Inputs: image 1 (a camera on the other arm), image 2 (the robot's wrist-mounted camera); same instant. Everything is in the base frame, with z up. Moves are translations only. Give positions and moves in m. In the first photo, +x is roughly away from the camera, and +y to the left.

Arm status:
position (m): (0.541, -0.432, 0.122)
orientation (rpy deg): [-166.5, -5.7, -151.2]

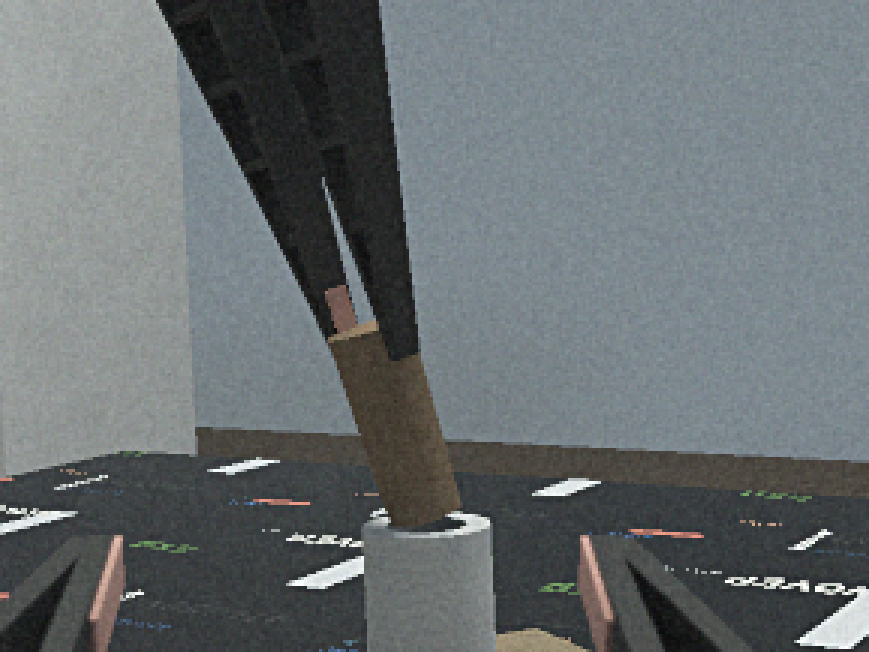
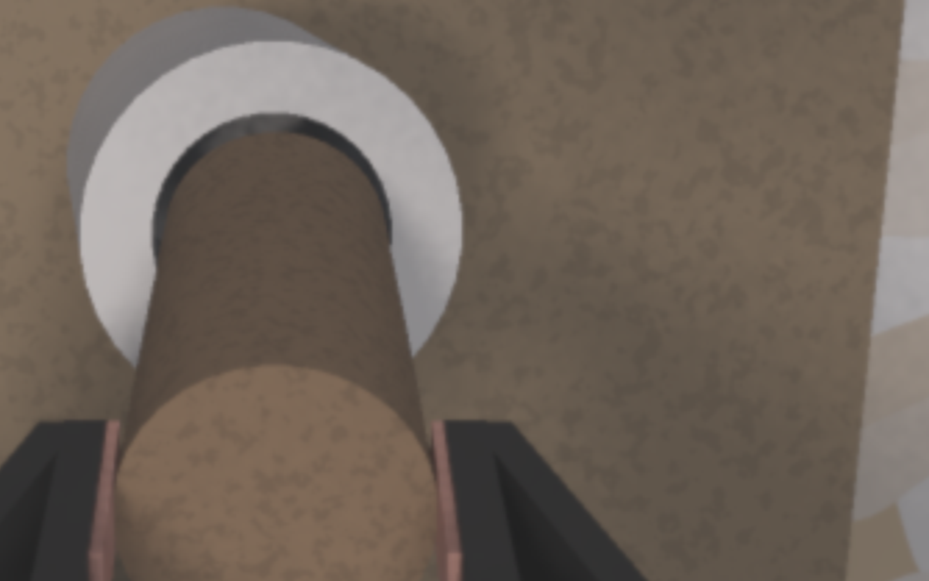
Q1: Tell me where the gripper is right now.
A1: (0.541, -0.432, 0.122)
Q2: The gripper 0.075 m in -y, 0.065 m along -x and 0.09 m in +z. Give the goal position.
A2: (0.476, -0.507, 0.212)
